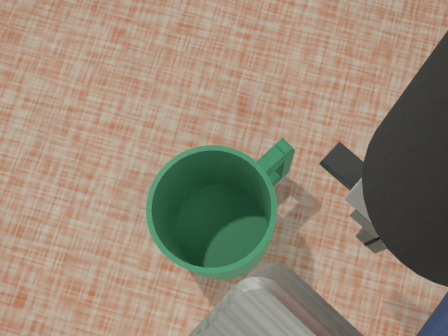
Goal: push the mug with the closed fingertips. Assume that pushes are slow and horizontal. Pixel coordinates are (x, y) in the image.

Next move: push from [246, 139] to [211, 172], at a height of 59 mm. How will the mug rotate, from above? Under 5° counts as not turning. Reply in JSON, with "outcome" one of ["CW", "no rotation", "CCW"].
{"outcome": "CCW"}
